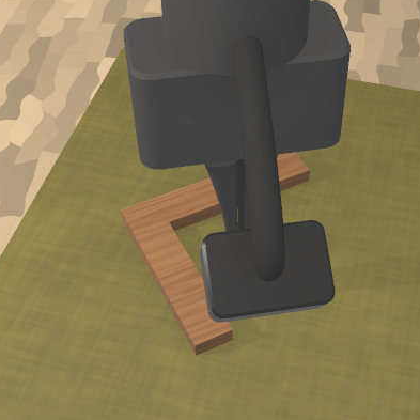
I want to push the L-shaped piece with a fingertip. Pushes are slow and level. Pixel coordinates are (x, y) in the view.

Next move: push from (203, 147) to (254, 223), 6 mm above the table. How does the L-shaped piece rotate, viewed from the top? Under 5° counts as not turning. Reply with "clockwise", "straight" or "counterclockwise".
clockwise
